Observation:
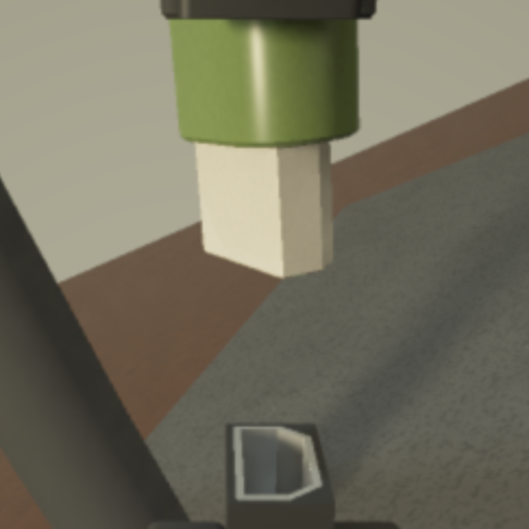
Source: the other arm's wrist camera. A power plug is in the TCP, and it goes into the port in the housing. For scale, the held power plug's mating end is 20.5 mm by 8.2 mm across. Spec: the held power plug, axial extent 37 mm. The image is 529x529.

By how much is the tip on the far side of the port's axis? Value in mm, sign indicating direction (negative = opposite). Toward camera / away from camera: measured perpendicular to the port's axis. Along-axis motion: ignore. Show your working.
Tip at (271, 258), port at (275, 460)
Gap along the axis ≈ 25.3 mm
Pushed straight in, it lands at (266, 455)
Its miss has a component of 4.7 px farther from the camera
Scale that way ≈ 3.14 px/mm
Offset = 4.7 / 3.14 = 1.5 mm
Answer: 1.5

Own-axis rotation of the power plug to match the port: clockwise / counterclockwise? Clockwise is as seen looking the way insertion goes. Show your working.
Across its tip, its midline runs from (241, 264) to (302, 253)
Matched to the port, that would run from (237, 261) to (306, 256)
So it's rolled about 25° counterclockwise
Answer: clockwise

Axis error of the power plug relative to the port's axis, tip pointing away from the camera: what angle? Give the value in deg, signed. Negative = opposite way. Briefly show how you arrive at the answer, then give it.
If it were straight, the power plug would be seen about 78° from end-on
It's seen about 78° from end-on
Its back end leans 78 - 78 = 0°
Answer: 0

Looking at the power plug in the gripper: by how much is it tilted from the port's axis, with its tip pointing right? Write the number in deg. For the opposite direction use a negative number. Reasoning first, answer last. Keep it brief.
Tip at (271, 258)
20 mm back along its center line: (261, 73)
If it were straight, that would be at (276, 72)
The difference has a component of 15.4 px left
At about 9.21 px/mm, that's 15.4 / 9.21 = 1.7 mm
Its back end leans asin(1.7 / 20) = 5° that way, so its tip points right
Answer: 5

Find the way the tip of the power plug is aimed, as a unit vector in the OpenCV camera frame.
[0.08, 0.89, 0.44]

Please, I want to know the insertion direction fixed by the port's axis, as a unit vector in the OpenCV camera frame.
[0.00, 0.89, 0.46]

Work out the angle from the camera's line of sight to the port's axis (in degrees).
66
